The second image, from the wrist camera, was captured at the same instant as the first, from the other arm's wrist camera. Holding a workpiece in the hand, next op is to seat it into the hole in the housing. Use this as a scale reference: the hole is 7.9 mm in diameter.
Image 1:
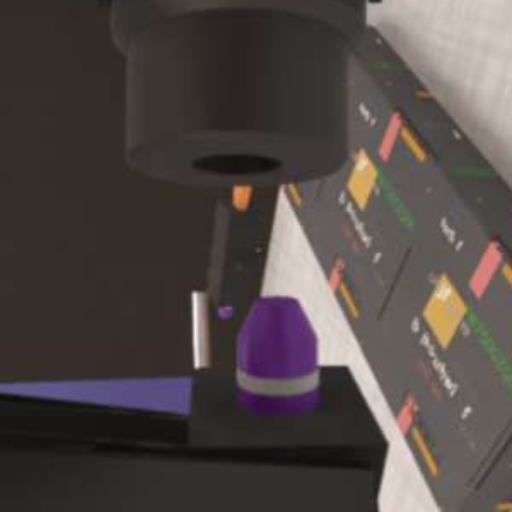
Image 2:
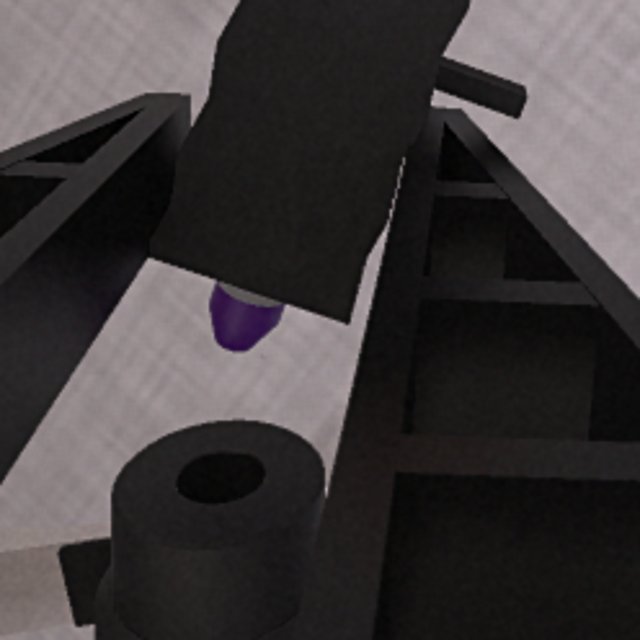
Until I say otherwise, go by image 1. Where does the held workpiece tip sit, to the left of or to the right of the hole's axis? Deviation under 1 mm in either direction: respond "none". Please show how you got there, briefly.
Tip at x=277, y=300, hole at x=236, y=165
Gap along the axis ≈ 11.6 mm
Pushed straight in, it lands at x=278, y=166
Its miss has a component of 41.8 px right
Scale that way ≈ 11.58 px/mm
Offset = 41.8 / 11.58 = 3.6 mm
Answer: Right
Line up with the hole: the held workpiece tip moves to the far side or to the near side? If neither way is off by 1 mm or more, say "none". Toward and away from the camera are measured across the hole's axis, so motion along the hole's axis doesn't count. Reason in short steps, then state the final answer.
Image 1: tip at x=277, y=300, hole at x=236, y=165
Image 2: tip at x=233, y=341, hole at x=221, y=475
Let g be the gap along the axis, d the offset away from image 1's camera, and s the offset to the right in image 1
s ≈ 3.6 mm
In image 1 it looks 11.4 mm out along the axis: 0.97 g + 0.23 d - 0.01 s = 11.4
In image 2 it looks 0.9 mm across the axis (right is positive): 0.98 d + 0.17 s = 0.9
Solving: g = 11.7 mm, d = 0.3 mm
Answer: none
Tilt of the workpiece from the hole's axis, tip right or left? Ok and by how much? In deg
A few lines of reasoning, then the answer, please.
Tip at x=277, y=300
10 mm back along its center line: x=278, y=411
If it were straight, that would be at x=276, y=420
The difference has a component of 2.0 px right
At about 11.76 px/mm, that's 2.0 / 11.76 = 0.2 mm
Its rear end leans asin(0.2 / 10) = 1° that way, so its tip points left
Answer: Left, 1°
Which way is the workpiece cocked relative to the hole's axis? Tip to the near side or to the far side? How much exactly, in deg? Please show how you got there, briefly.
If it were straight, the workpiece would be seen about 86° from end-on
It's seen about 104° from end-on
Its rear end leans 104 - 86 = 18° to the far side, so its tip points to the near side
Answer: Near side, 18°
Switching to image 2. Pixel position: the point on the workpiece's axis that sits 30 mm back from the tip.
x=339, y=51
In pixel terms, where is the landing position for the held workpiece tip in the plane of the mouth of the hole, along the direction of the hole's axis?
x=231, y=452
